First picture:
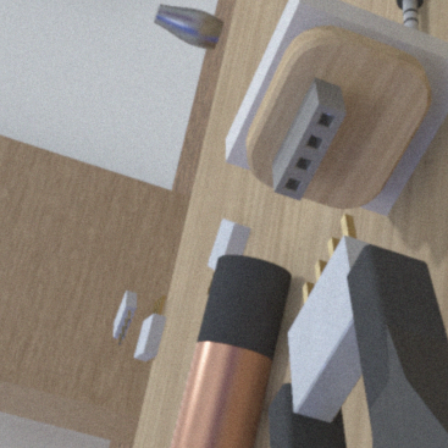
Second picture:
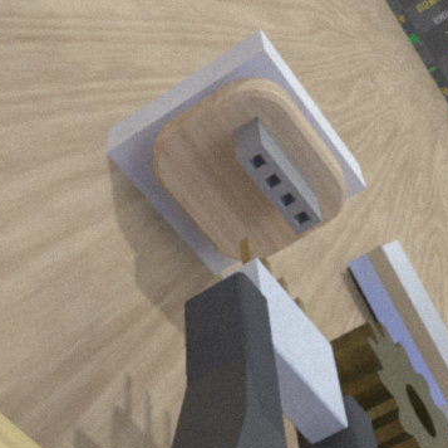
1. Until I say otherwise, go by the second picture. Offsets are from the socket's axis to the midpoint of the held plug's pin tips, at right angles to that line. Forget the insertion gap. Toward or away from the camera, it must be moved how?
Away from the camera
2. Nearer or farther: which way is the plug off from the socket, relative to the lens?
Nearer
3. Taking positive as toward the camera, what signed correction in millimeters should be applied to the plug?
-1.5 mm
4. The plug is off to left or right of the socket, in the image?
Left
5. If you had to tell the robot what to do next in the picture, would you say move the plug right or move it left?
I'd say move it right.
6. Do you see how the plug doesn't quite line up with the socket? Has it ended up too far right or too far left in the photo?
It's ended up too far left.
